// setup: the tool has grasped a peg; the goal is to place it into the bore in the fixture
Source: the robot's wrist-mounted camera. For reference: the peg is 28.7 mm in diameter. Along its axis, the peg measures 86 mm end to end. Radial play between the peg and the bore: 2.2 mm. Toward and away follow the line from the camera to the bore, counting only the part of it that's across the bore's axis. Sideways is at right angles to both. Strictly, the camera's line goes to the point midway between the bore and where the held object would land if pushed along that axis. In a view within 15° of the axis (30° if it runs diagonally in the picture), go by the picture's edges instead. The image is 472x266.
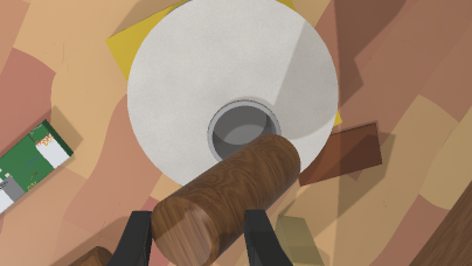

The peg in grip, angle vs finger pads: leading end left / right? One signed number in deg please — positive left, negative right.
-31
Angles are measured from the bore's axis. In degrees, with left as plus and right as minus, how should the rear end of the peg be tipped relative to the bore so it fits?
-29°
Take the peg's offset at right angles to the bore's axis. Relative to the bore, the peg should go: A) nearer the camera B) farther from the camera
A
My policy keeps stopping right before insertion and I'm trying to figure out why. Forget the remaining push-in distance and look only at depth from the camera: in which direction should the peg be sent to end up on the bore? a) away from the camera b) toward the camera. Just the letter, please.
b
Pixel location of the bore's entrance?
(244, 137)
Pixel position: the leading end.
(274, 160)
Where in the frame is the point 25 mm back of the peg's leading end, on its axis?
(253, 178)
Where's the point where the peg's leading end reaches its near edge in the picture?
(267, 136)
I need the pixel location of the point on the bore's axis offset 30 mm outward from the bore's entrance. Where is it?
(250, 156)
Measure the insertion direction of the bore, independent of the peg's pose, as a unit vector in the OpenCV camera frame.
[-0.01, -0.40, 0.92]
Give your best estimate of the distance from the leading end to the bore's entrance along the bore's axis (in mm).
17
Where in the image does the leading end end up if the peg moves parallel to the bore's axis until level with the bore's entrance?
(269, 149)
